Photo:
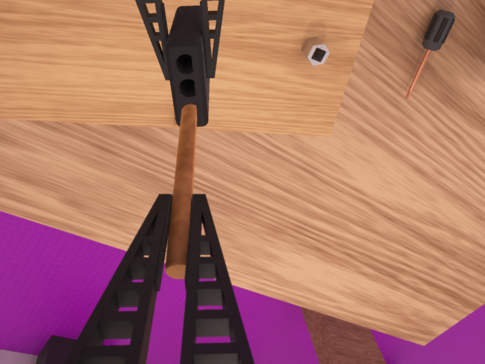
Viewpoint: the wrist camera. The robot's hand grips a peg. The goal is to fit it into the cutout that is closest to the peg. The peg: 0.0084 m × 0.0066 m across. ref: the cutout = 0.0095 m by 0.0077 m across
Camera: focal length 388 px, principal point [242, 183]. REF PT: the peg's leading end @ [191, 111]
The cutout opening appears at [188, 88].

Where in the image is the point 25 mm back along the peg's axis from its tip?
[188, 147]
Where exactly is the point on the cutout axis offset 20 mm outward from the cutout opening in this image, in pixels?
[186, 107]
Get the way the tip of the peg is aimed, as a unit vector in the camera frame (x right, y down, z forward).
[-0.05, -0.69, 0.72]
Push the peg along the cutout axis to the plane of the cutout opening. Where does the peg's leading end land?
[194, 85]
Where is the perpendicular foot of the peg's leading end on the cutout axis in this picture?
[185, 114]
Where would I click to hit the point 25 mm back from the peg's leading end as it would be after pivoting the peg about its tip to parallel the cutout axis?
[188, 142]
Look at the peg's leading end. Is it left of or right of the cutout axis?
right
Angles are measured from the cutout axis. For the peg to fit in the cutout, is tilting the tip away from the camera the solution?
Yes
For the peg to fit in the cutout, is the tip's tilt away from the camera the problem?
No
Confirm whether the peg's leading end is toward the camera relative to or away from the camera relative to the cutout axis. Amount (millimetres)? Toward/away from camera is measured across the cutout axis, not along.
1.8 mm toward
